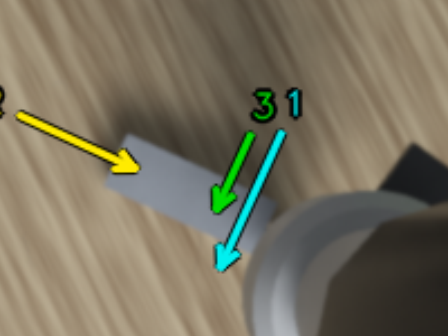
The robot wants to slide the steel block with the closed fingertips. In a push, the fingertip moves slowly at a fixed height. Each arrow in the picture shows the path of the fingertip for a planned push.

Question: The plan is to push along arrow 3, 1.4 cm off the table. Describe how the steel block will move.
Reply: It slides, and turns clockwise by about 25° (seen from above).
